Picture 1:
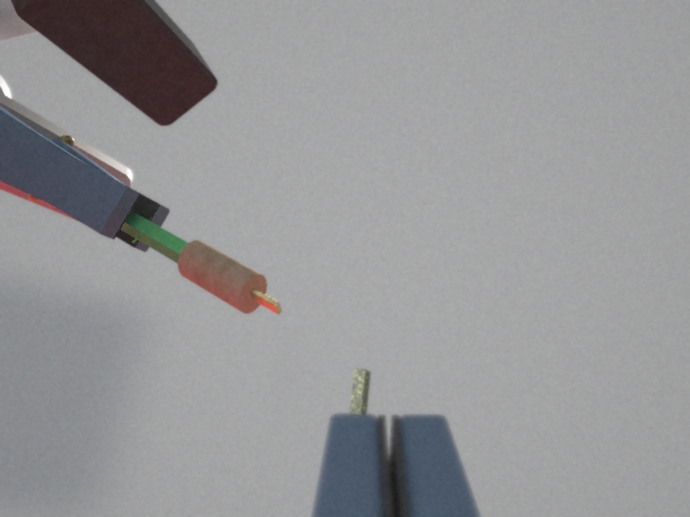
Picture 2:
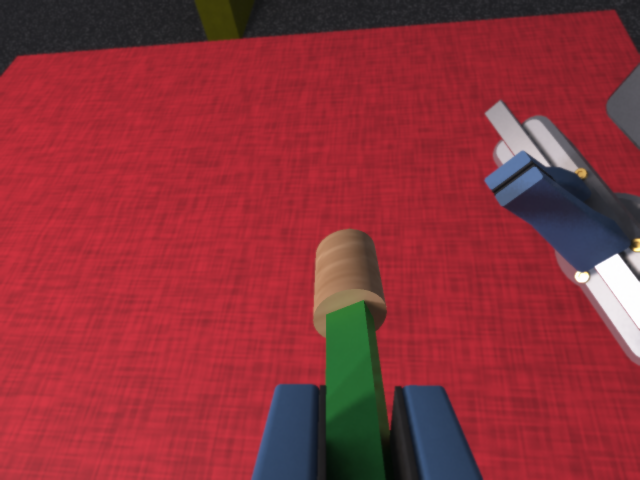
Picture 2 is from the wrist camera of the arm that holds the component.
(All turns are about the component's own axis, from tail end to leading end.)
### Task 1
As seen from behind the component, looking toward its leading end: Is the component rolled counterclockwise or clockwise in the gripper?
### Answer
counterclockwise
